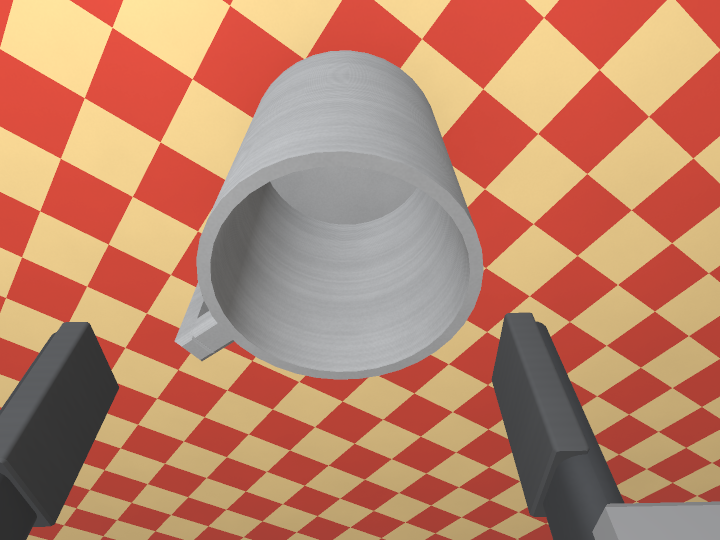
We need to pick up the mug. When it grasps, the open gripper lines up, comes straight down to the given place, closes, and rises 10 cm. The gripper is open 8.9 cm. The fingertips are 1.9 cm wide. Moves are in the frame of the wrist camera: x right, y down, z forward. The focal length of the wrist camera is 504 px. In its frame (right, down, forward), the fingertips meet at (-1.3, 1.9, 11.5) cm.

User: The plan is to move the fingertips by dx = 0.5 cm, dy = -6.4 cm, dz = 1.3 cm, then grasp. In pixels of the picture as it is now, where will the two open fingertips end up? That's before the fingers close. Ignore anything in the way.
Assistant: (151, 96) and (501, 89)

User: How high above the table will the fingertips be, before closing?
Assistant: 6.5 cm

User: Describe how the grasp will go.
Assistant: A finger catches its edge, and pushes it aside.
